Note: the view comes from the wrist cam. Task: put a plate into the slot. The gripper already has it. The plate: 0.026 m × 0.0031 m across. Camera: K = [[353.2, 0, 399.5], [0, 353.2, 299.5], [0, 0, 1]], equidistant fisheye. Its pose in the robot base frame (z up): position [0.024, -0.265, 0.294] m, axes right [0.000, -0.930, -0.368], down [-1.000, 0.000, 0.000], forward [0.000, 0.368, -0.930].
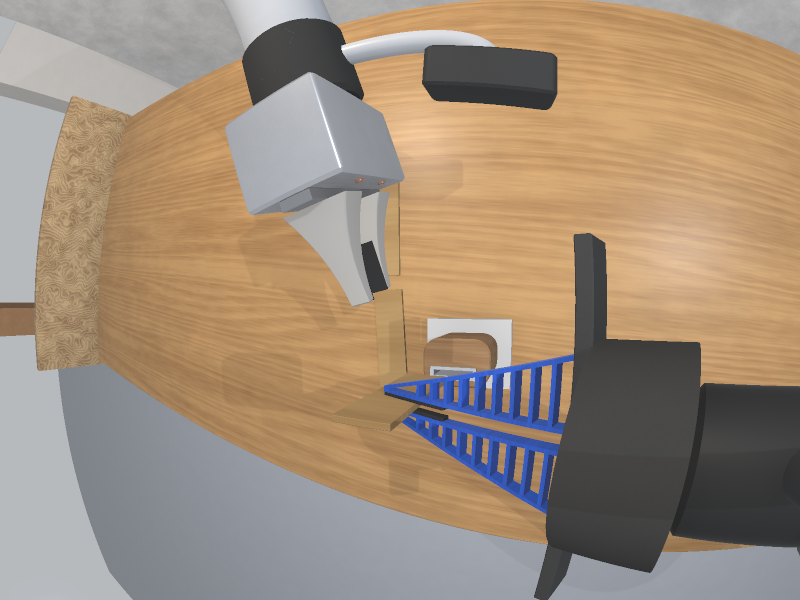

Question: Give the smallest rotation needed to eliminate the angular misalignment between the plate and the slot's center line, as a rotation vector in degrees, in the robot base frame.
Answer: [0, 0, 0]
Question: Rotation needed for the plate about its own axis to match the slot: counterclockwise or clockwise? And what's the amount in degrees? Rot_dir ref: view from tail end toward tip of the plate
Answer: 0°
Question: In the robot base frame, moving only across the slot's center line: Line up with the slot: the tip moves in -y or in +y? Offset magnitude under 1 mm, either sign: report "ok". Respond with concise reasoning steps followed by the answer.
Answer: Move right ≈ 10.0 mm, along [0.00, -1.00, 0.00]
Move down in the image ≈ 2.4 mm, along [-1.00, 0.00, 0.00]
y: 10.0 × -1.0 + 2.4 × 0.0 = -10.0 mm
Answer: -y
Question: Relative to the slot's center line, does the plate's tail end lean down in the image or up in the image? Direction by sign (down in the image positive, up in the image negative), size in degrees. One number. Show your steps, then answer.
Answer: Tip at (426, 377)
50 mm back along its center line: (395, 398)
If it were straight, that would be at (395, 398)
The difference has a component of 0.5 px down in the image
At about 1.97 px/mm, that's 0.5 / 1.97 = 0.3 mm
Its tail end leans asin(0.3 / 50) = 0° that way
Answer: 0
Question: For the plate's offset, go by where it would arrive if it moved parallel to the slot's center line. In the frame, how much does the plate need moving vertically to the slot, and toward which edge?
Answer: 2.4 mm, toward the bottom edge
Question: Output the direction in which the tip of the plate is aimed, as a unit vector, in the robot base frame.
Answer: [0.01, 0.00, -1.00]
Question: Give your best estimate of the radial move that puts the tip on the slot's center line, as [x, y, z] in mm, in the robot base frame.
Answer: [-2.4, -10.0, 0.0]
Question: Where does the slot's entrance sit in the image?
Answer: (452, 373)
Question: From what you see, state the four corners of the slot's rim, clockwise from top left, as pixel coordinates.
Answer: (433, 370), (472, 372), (471, 377), (433, 375)
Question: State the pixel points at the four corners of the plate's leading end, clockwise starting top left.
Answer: (406, 373), (447, 376), (447, 381), (406, 378)
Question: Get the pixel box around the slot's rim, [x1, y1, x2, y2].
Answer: [433, 370, 472, 377]
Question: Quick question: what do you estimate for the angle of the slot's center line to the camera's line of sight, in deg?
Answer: 18°
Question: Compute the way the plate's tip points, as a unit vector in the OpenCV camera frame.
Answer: [0.37, -0.01, 0.93]
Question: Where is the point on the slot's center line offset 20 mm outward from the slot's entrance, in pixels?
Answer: (445, 380)
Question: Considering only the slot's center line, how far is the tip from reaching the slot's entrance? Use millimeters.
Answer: 26.6 mm
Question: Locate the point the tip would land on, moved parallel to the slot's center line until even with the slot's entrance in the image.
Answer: (438, 369)
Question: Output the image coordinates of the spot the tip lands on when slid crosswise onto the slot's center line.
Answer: (442, 382)
